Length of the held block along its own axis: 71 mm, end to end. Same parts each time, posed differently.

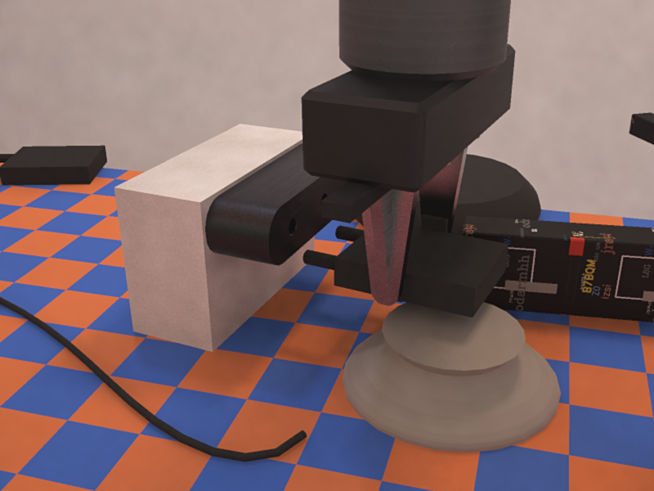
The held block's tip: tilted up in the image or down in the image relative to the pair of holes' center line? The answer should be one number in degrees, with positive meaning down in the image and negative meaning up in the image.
-1
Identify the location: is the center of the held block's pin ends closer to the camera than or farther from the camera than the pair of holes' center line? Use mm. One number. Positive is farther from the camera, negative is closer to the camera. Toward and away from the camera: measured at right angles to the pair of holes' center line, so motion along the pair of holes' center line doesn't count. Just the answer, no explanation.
16
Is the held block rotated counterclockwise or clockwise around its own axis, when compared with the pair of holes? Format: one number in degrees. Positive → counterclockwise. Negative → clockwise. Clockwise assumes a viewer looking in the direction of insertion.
-1
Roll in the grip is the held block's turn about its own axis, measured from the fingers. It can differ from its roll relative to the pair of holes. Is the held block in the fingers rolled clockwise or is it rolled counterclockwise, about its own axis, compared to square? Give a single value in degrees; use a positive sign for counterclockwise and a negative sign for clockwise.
-2
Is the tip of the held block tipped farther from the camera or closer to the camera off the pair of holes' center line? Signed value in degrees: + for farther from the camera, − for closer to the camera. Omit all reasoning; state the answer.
3
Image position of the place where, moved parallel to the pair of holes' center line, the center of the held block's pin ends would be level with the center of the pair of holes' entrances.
(320, 243)
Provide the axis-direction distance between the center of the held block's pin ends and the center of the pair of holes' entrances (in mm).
1

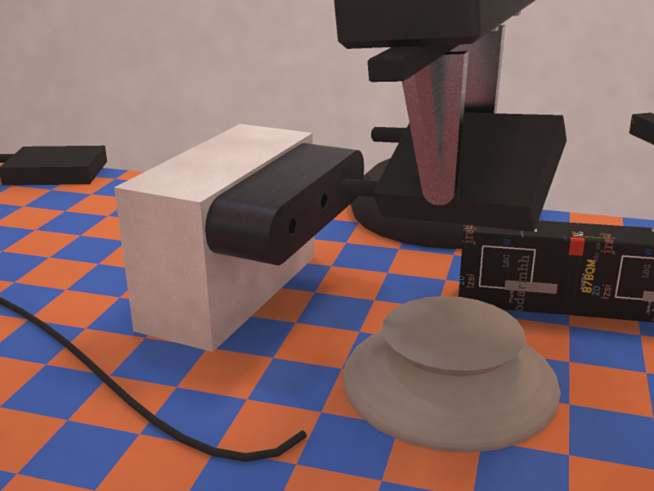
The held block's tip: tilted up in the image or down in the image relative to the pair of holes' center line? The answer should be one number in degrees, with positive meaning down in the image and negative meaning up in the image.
3
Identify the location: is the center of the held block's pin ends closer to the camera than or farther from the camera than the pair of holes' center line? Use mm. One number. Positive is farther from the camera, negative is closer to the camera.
-3
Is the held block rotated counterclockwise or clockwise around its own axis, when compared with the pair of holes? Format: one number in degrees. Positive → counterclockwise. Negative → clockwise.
27
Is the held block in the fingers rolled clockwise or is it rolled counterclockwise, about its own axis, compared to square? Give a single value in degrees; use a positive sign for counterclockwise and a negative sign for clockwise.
27
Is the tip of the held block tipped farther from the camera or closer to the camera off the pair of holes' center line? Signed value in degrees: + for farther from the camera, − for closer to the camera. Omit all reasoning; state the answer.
8
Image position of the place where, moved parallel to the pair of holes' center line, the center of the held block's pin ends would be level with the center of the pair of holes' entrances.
(314, 153)
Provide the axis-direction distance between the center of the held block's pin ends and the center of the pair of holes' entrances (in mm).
19

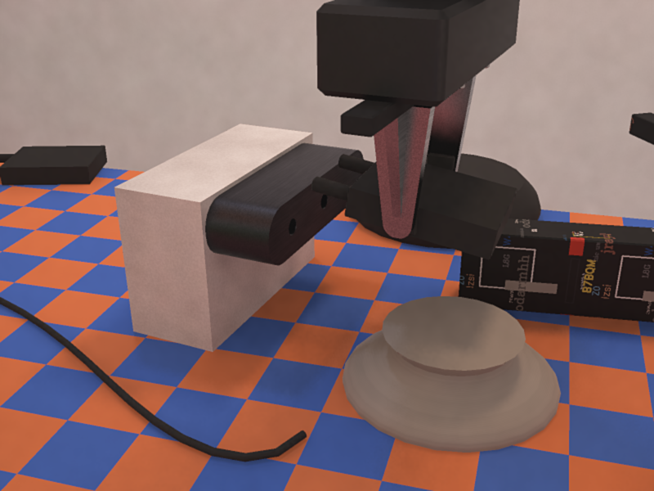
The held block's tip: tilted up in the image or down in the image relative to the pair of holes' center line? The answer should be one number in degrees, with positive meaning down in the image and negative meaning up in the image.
-7
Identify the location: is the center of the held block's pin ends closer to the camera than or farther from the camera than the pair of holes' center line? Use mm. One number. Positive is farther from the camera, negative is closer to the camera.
5
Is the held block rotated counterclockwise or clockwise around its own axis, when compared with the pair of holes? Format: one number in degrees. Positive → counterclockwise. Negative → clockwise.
0
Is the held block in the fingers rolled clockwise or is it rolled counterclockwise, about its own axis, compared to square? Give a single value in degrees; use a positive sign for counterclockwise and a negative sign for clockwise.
0
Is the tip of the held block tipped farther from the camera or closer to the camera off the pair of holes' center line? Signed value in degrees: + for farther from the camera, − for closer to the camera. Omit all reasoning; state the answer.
-6
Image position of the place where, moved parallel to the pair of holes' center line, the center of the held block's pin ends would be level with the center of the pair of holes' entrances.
(320, 170)
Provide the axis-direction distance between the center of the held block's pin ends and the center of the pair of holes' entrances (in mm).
3

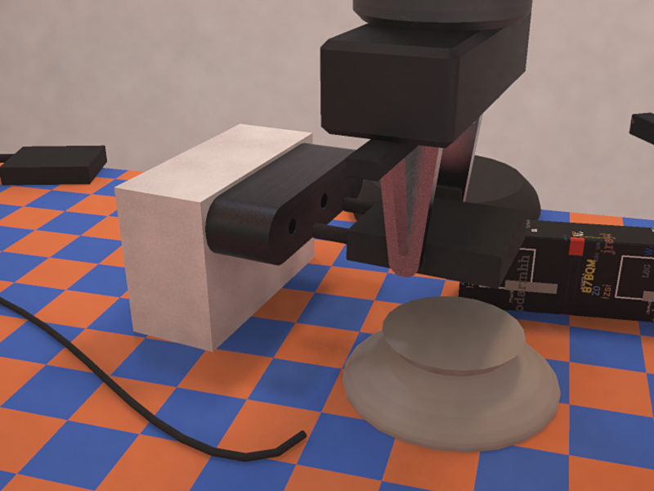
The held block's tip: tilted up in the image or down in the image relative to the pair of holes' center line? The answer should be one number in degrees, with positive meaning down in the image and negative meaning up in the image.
0
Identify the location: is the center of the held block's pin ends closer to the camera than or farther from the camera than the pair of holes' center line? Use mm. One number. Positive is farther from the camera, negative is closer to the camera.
0
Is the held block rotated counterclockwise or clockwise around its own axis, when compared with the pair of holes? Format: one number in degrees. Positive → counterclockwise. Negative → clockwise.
0
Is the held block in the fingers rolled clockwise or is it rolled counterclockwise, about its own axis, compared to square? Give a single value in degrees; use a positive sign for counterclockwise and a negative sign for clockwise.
0
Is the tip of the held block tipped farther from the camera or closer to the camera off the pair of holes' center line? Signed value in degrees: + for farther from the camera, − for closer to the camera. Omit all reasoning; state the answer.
0
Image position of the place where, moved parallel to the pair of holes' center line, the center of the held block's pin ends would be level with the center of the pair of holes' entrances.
(309, 213)
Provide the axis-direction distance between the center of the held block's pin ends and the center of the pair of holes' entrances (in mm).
9

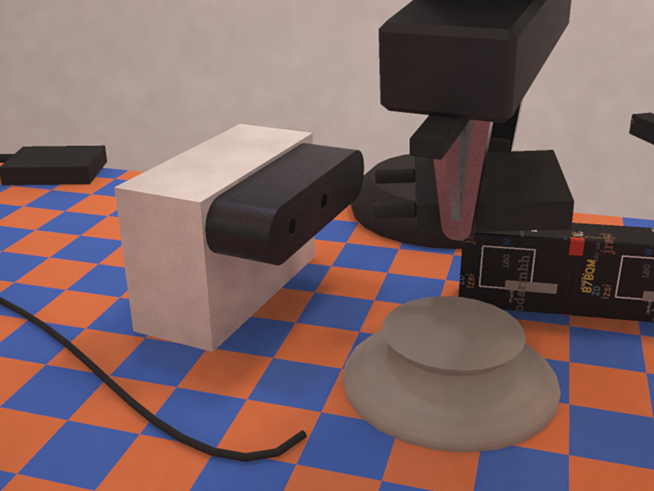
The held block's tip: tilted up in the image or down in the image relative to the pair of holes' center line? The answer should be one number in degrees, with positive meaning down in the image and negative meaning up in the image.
11
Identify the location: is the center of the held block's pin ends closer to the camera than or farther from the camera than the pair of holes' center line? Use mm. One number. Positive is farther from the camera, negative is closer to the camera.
8
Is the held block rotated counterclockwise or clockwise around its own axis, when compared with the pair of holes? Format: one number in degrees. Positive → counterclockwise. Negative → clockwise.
7
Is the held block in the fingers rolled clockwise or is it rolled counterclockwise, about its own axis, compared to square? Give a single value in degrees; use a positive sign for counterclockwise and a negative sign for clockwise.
0
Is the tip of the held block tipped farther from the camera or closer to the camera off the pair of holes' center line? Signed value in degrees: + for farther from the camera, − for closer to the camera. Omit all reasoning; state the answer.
-16
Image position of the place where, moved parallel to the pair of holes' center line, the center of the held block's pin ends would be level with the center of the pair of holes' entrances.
(321, 185)
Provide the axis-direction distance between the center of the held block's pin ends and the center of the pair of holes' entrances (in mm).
22

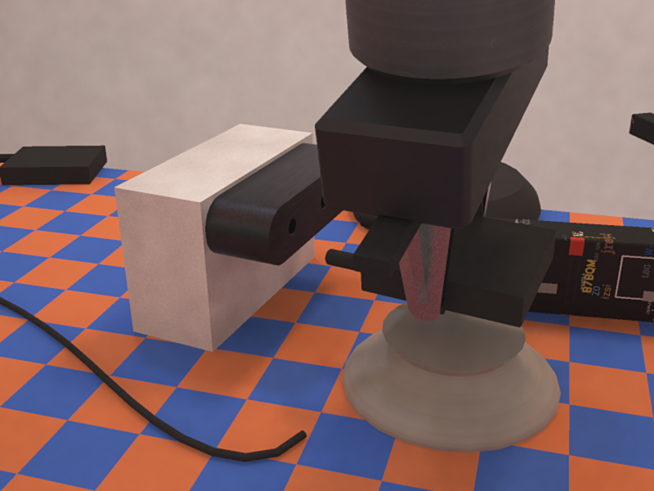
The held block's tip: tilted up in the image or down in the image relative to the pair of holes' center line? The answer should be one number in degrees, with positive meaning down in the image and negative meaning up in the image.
-1
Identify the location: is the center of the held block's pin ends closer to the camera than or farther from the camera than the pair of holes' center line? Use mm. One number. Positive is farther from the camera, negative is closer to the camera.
-10
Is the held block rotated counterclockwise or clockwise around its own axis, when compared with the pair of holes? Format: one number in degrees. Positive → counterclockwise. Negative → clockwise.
8
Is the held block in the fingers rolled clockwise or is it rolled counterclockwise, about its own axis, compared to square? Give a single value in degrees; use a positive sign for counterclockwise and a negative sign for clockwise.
-5
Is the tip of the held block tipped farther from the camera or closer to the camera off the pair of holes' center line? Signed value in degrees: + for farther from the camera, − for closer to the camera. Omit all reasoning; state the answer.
3
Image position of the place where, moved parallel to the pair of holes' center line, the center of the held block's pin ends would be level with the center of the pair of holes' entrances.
(295, 227)
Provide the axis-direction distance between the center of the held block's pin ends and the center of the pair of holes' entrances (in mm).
21

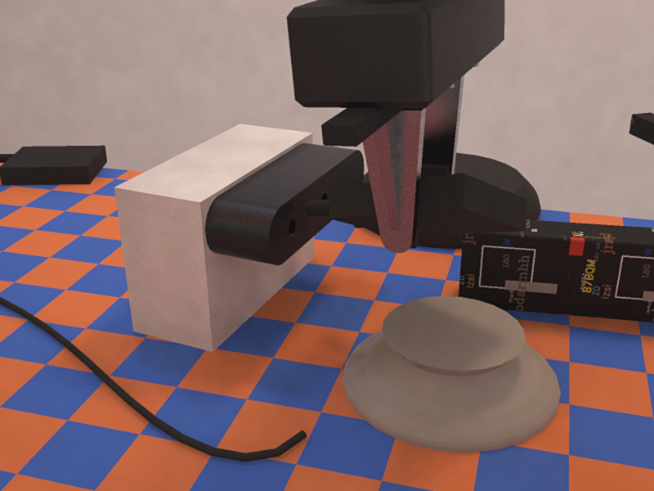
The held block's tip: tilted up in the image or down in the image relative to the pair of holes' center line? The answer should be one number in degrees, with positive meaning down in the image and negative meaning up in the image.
10
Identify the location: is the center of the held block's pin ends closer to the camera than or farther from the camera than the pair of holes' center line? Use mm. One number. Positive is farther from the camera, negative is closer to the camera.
4
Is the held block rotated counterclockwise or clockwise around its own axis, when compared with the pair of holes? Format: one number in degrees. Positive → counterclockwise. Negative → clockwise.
-30
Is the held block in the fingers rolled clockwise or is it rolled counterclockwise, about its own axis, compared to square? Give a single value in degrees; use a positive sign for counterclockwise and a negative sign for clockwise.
-32
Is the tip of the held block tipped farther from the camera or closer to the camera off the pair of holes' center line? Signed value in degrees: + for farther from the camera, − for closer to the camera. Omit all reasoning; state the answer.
19
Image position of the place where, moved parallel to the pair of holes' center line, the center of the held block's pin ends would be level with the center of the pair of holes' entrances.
(313, 211)
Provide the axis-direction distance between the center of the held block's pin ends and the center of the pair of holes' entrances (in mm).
8

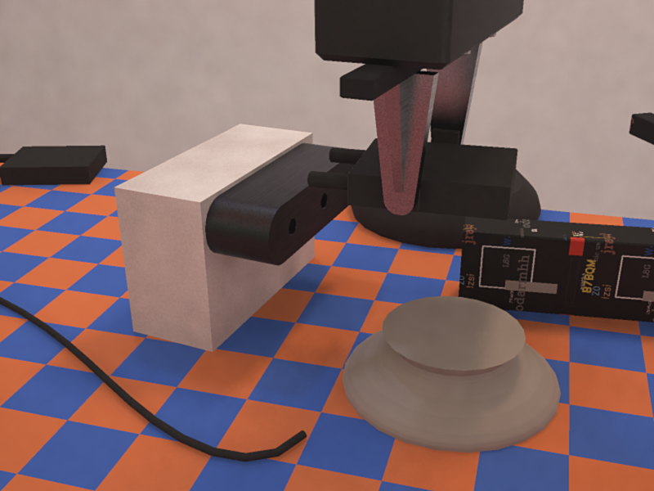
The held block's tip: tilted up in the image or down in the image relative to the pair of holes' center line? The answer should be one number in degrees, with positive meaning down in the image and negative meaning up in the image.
3
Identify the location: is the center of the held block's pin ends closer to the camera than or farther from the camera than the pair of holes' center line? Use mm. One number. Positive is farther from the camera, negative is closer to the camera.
-8
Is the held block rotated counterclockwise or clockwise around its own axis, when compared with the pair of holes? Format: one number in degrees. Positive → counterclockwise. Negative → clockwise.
0
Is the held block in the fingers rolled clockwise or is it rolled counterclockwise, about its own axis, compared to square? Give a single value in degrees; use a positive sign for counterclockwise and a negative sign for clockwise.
0
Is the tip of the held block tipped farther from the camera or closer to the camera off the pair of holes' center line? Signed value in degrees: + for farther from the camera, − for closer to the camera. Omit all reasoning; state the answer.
-8
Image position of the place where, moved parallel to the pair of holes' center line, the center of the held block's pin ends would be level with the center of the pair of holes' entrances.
(308, 164)
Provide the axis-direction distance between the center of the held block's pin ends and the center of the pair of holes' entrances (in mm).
5
